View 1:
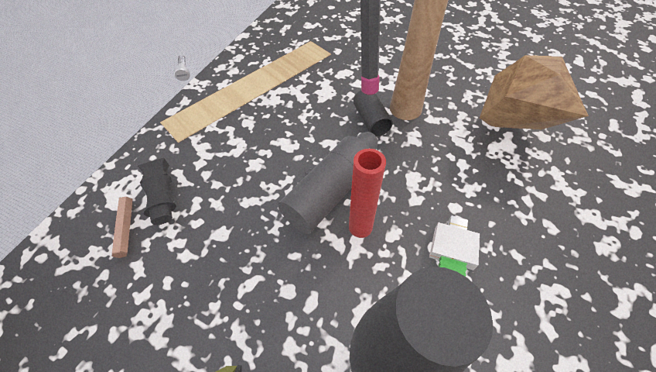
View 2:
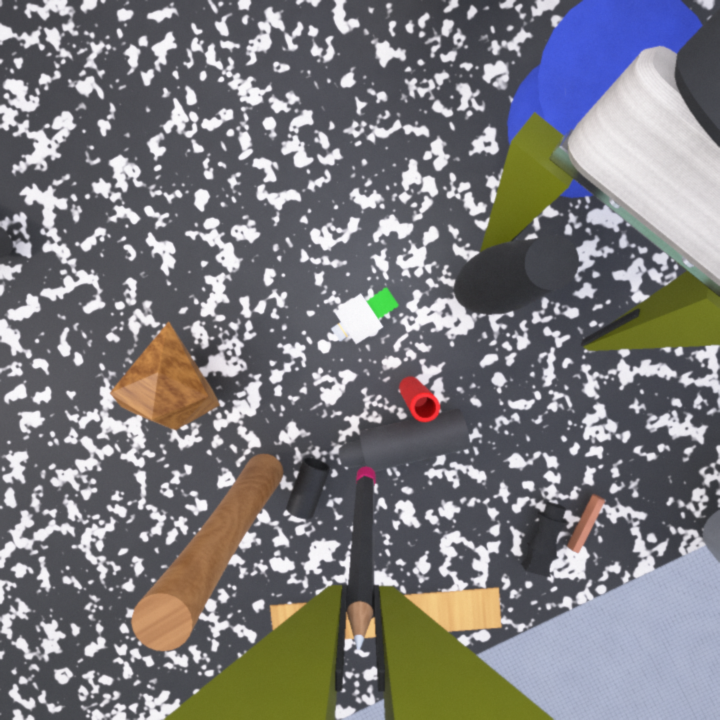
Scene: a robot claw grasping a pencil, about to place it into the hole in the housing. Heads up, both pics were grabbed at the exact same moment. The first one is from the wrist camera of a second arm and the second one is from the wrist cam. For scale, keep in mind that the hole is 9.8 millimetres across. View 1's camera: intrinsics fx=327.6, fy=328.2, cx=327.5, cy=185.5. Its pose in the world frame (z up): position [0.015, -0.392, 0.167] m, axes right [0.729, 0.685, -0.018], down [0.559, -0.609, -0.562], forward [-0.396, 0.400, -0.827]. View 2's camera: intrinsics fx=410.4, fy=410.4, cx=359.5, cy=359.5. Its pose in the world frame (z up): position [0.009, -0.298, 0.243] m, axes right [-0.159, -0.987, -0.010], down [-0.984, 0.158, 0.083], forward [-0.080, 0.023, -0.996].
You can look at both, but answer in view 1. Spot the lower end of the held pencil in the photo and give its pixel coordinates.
[370, 91]
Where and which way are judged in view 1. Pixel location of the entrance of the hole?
[369, 160]
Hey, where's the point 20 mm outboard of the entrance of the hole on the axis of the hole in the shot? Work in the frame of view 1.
[374, 125]
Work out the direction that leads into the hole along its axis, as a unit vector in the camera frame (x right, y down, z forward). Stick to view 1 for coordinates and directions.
[0.02, 0.56, 0.83]
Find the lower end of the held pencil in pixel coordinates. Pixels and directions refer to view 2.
[366, 473]
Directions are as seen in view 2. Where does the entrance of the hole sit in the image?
[425, 407]
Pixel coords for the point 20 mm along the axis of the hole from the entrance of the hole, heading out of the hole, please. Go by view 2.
[432, 417]
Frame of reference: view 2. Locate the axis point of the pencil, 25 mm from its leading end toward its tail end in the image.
[364, 506]
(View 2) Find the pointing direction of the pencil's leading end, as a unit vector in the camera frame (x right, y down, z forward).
[0.04, -0.24, 0.97]
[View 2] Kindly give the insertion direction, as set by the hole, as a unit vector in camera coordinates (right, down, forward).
[0.01, -0.08, 1.00]
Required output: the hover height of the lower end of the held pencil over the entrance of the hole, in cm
0.2
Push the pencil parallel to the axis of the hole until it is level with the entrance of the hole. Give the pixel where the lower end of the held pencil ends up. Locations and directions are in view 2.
[366, 472]
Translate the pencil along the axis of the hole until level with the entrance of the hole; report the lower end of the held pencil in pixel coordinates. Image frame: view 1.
[369, 95]
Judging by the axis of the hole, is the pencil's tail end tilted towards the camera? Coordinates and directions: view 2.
No
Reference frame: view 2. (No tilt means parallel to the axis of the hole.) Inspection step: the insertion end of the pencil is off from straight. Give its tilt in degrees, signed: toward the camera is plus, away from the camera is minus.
8.2°
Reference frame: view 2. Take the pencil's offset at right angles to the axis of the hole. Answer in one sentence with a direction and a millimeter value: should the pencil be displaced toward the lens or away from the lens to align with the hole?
It should be displaced 22 mm toward the lens.
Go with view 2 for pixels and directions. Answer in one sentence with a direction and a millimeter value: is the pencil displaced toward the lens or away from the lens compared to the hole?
It is displaced 22 mm away from the lens.
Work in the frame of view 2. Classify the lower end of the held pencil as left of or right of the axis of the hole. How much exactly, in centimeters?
3.4 cm left
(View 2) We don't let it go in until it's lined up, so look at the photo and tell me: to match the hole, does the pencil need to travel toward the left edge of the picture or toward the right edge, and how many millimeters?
Toward the right edge, 34 mm
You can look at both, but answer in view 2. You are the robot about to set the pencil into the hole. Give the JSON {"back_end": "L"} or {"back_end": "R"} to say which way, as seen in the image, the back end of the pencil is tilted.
{"back_end": "L"}
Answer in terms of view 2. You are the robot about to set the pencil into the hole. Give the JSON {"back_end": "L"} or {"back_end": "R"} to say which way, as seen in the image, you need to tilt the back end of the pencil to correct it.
{"back_end": "R"}
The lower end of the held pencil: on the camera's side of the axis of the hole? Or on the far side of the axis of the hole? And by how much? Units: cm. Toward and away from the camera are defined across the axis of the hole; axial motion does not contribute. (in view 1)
4.0 cm to the far side
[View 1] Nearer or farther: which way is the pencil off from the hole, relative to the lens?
Farther
